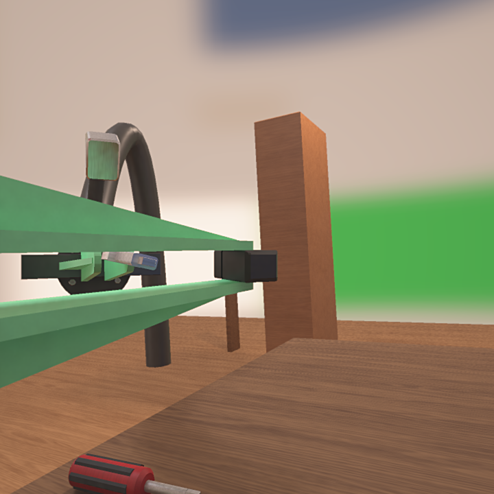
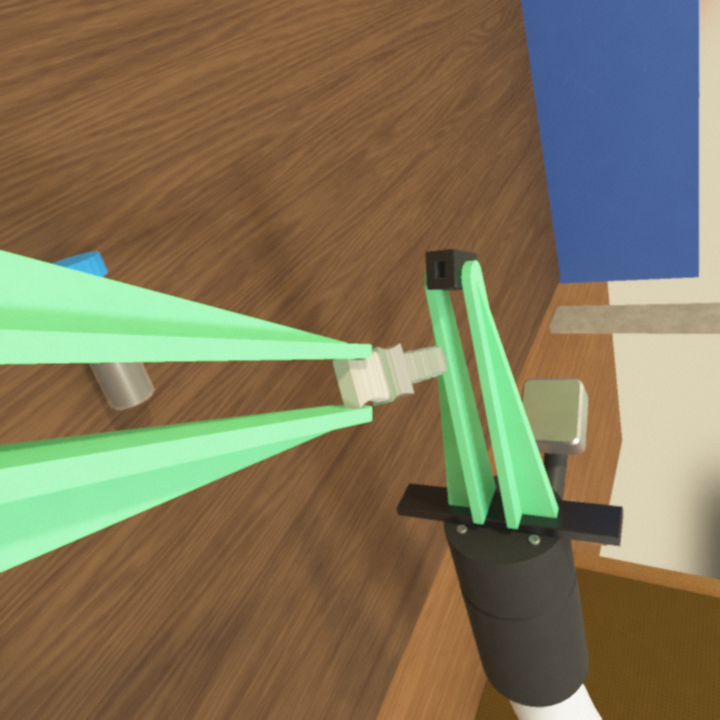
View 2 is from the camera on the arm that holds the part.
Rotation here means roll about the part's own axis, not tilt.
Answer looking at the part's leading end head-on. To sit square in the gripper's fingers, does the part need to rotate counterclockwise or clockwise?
Counterclockwise
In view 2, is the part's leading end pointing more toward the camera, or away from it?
Away
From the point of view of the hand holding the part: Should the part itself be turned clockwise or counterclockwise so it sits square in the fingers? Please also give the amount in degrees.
14.1° clockwise
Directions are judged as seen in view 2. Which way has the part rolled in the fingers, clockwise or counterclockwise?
Counterclockwise
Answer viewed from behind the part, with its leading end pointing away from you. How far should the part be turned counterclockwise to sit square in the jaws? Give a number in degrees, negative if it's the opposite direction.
-14.1
